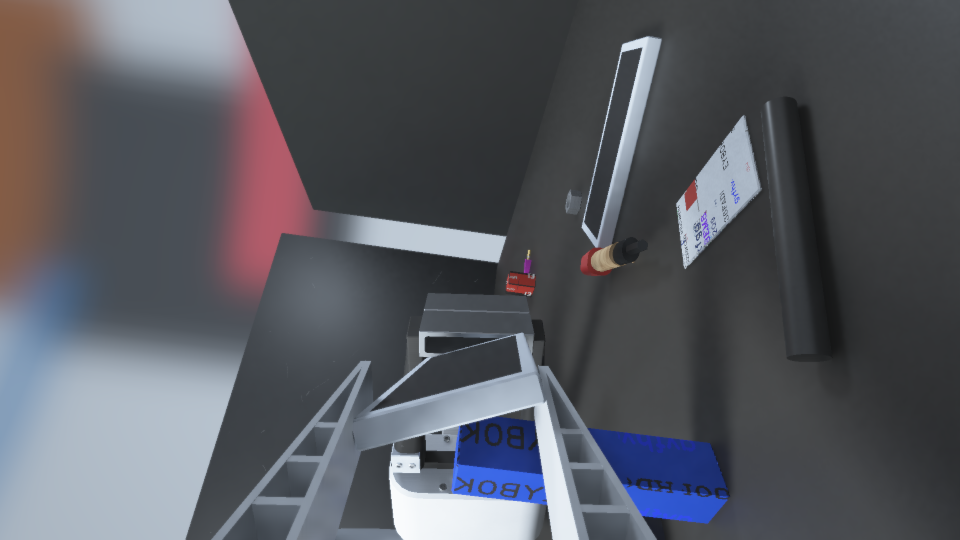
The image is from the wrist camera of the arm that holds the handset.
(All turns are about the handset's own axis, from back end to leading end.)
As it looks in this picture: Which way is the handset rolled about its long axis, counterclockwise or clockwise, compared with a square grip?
counterclockwise

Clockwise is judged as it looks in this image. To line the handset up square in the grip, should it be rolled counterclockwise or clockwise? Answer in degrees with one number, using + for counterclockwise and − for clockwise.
-17

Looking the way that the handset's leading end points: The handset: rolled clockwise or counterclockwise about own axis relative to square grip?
counterclockwise
